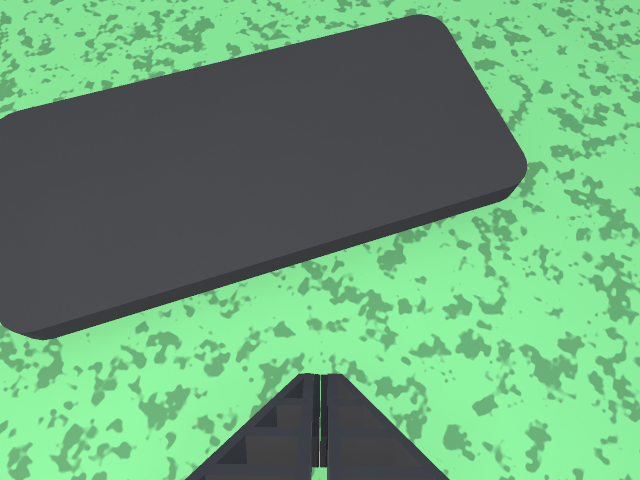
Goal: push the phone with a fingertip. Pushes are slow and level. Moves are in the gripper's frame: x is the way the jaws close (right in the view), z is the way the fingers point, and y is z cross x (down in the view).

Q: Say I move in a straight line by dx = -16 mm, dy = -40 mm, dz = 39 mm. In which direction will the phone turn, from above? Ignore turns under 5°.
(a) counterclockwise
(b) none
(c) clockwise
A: b

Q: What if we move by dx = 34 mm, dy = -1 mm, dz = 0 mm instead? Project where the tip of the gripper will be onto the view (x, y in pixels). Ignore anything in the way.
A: (449, 387)

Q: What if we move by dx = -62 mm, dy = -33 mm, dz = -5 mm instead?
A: (49, 278)

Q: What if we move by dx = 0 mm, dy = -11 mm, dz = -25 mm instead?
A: (320, 424)
